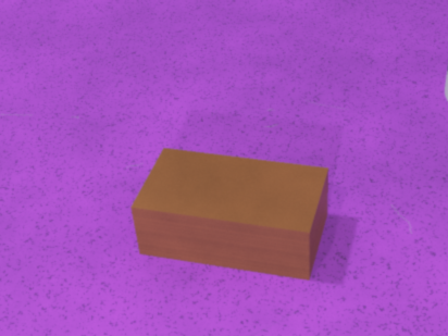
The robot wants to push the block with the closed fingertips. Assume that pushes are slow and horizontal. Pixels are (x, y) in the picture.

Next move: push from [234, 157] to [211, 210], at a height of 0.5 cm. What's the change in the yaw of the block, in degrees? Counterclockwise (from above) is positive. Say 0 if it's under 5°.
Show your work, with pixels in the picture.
In the picture, it goes mostly down.
The center of mass is at [233, 211]. Projected to the push's height, it's at [234, 226].
The push's line passes left of the center of mass.
Pushing down, left of the center of mass, turns it counterclockwise.
Answer: 17
